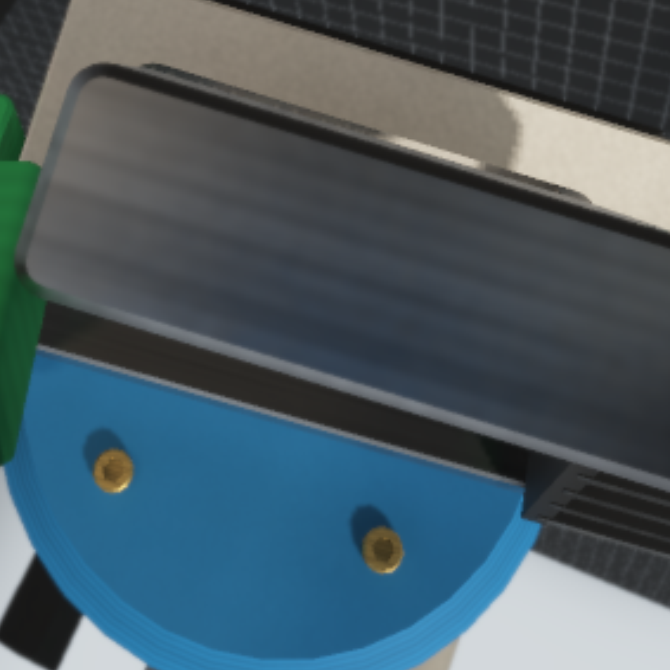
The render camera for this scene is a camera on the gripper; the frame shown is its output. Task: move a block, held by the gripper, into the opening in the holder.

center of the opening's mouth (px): (344, 211)
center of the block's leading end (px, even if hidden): (348, 220)
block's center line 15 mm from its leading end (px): (369, 246)
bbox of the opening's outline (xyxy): [78, 55, 605, 370]
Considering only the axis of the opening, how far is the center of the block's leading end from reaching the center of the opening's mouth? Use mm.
Unclear when looking along the axis: roughly 4 to 15 mm. A look from the side would help.
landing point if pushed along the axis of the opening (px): (340, 210)
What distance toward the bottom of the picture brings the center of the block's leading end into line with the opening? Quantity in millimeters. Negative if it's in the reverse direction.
0.1
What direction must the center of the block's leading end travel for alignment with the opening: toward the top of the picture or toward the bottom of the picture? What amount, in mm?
0.1 mm down
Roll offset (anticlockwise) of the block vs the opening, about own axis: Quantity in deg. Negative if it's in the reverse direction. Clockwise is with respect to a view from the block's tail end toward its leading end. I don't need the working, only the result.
0
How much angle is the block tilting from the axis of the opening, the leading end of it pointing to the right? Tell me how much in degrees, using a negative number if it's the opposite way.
1
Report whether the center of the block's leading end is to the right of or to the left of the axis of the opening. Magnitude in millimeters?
0.4 mm left
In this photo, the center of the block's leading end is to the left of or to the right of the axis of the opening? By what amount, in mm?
0.4 mm left
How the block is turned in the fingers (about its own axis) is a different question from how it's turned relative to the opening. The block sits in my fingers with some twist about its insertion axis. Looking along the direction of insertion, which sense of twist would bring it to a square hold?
Counterclockwise
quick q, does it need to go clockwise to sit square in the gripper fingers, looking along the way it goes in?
no
